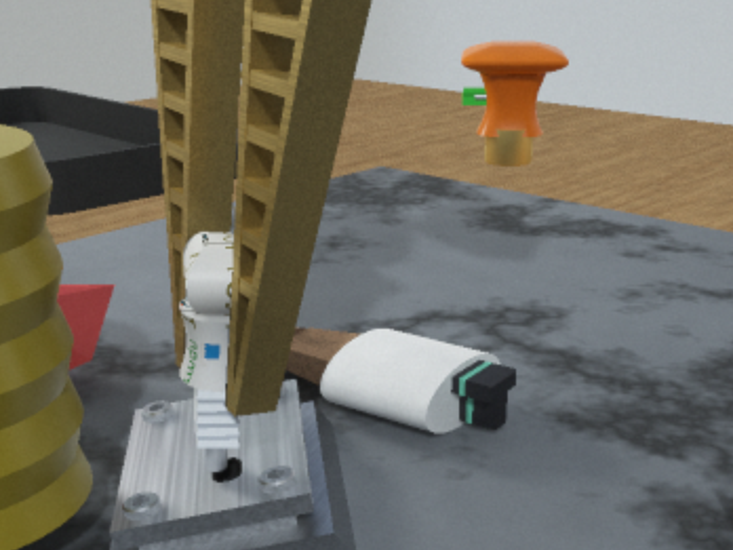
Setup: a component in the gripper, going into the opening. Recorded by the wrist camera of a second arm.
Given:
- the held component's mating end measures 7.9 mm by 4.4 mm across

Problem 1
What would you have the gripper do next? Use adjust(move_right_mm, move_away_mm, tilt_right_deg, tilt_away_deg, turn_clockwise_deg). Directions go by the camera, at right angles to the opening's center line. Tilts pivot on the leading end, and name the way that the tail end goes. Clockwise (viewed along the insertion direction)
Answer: adjust(1.7, -0.2, -13, 4, 4)

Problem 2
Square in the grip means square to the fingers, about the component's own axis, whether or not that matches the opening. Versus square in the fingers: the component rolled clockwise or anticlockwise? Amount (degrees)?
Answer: 21° clockwise

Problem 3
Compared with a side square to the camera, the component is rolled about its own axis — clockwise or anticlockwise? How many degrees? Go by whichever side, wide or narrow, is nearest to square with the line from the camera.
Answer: 3° anticlockwise

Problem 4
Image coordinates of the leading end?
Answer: [215, 461]

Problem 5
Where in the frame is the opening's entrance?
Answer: [226, 469]

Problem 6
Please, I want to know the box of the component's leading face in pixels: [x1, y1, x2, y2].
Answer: [202, 451, 227, 472]

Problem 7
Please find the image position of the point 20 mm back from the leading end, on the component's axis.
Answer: [216, 363]

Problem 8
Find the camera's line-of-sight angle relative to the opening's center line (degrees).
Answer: 63

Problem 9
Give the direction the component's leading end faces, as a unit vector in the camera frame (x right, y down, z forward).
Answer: [-0.07, 0.88, 0.46]

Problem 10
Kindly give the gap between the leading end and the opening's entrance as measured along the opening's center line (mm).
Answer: 2.1

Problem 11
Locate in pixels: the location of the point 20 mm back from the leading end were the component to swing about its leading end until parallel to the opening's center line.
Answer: [189, 364]

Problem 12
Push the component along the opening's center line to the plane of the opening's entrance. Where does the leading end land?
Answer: [217, 471]
